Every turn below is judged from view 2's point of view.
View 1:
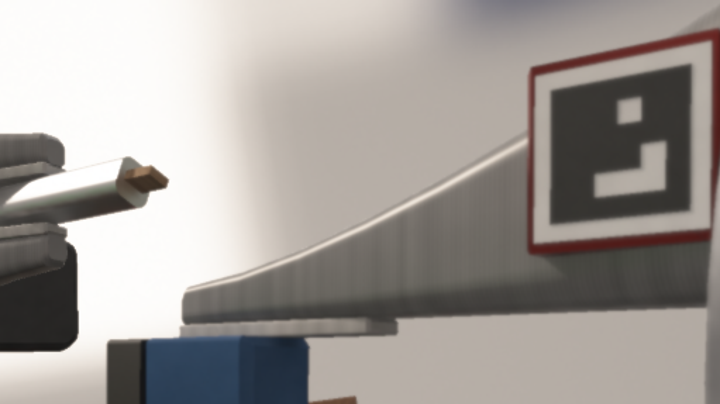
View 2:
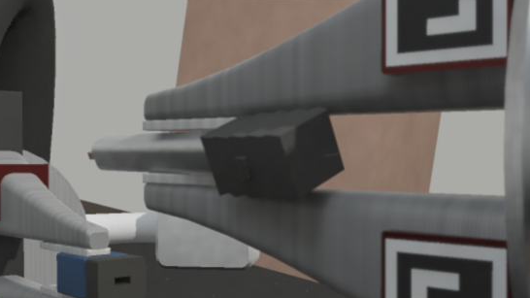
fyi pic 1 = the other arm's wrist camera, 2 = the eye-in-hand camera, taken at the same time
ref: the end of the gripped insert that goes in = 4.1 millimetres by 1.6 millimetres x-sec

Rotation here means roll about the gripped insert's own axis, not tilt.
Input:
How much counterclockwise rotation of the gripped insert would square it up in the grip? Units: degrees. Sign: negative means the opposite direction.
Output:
-23.0
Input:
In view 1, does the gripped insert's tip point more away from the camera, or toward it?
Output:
toward
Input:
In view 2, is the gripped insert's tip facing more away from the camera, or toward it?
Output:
away
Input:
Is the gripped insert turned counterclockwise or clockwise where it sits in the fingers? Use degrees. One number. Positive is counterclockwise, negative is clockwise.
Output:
23.0
